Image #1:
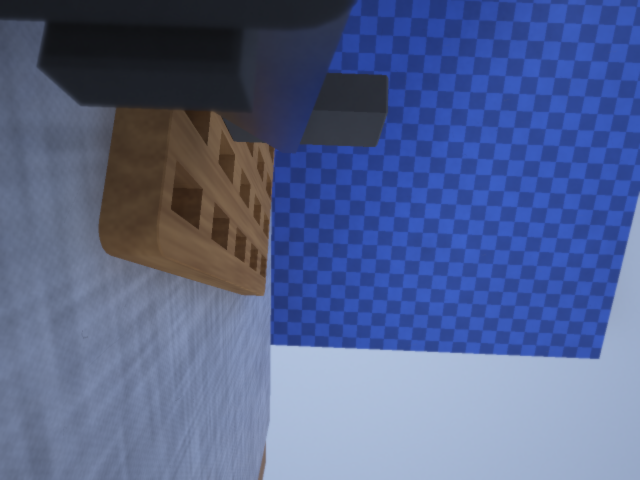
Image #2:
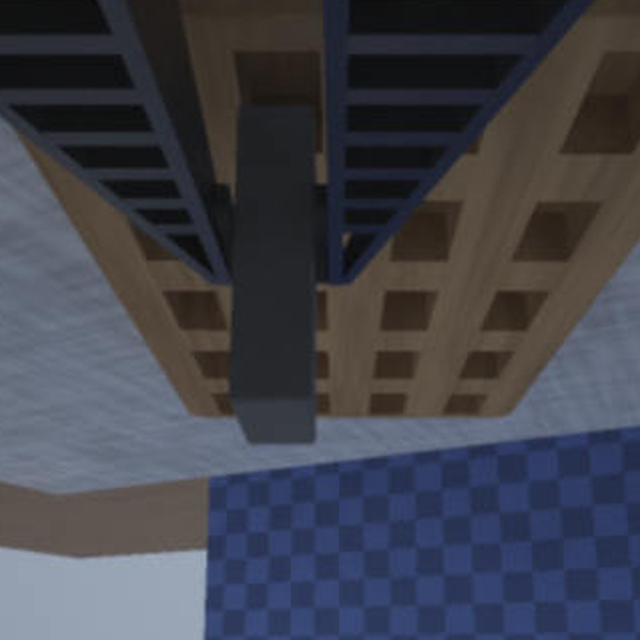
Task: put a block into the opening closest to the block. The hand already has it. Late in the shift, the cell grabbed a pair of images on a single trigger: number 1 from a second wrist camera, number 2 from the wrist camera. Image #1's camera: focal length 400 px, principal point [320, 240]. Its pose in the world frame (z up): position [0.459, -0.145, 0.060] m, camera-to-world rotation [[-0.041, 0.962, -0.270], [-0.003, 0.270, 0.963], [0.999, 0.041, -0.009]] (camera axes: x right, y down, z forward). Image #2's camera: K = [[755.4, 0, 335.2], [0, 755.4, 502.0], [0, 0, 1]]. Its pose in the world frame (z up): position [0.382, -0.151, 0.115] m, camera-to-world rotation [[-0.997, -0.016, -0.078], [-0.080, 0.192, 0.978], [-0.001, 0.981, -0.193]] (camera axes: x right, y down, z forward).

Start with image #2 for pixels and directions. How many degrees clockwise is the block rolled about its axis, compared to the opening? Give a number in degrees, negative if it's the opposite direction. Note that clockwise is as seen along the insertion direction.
0

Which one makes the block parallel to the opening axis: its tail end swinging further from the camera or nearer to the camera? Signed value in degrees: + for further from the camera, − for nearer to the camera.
0

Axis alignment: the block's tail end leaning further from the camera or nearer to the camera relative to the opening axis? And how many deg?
0 degrees
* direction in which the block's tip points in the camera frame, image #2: [0.00, -0.98, 0.19]
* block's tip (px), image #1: [226, 108]
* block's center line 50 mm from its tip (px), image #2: [276, 413]
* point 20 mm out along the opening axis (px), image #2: [280, 205]
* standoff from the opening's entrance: 10 mm
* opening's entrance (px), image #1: [198, 108]
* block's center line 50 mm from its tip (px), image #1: [376, 113]
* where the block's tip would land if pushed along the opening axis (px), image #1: [197, 106]
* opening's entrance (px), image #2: [282, 107]

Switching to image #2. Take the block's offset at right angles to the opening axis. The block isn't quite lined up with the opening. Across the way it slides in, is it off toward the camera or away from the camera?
toward

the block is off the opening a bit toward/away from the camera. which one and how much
toward, 1 mm
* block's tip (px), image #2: [281, 150]
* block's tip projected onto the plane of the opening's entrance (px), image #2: [281, 103]
